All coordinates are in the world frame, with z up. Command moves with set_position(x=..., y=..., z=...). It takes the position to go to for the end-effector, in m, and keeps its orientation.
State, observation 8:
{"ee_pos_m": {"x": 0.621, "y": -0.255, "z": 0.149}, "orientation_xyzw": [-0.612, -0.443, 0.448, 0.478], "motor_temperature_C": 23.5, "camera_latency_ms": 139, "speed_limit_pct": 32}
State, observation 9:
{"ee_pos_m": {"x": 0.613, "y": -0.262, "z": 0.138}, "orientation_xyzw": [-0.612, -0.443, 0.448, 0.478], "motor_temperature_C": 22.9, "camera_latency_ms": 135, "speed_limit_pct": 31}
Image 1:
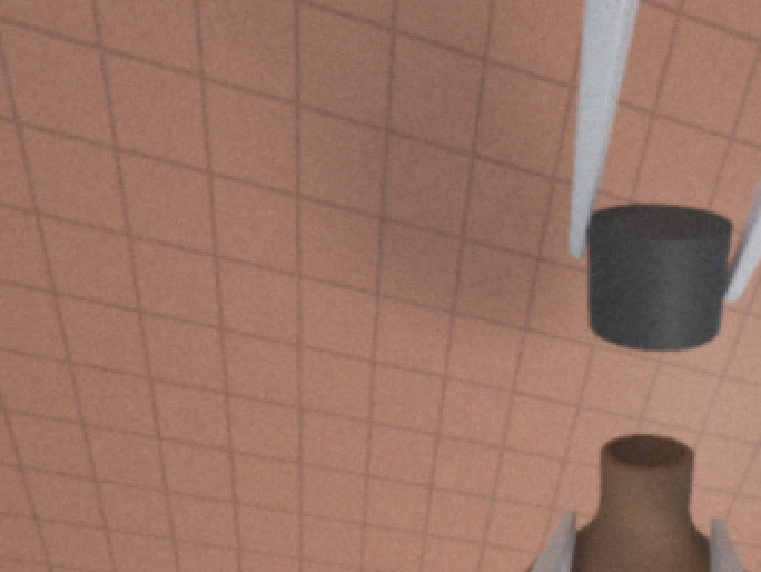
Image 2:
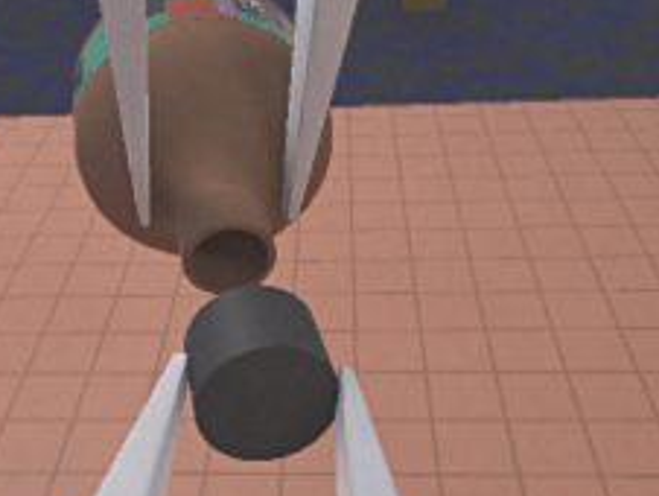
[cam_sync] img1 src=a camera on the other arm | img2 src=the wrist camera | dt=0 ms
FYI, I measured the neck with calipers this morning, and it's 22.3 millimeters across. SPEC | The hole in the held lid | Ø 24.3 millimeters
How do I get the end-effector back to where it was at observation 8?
set_position(x=0.621, y=-0.255, z=0.149)

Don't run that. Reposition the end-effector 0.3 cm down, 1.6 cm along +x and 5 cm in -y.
set_position(x=0.629, y=-0.312, z=0.135)
